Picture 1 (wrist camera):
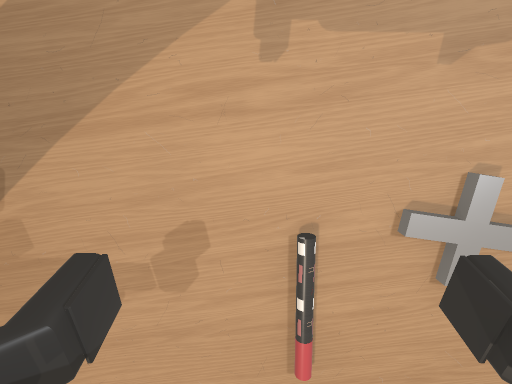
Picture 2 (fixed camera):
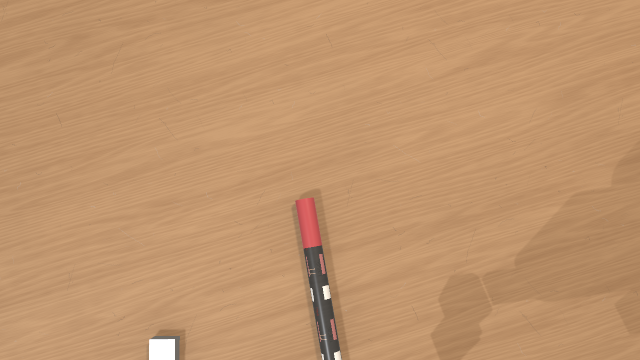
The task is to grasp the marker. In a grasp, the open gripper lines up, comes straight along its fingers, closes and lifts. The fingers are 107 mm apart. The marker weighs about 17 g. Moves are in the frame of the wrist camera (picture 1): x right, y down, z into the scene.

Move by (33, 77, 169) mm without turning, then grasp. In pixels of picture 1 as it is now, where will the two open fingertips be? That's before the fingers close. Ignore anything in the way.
(243, 307) and (359, 307)

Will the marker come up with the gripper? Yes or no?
Yes
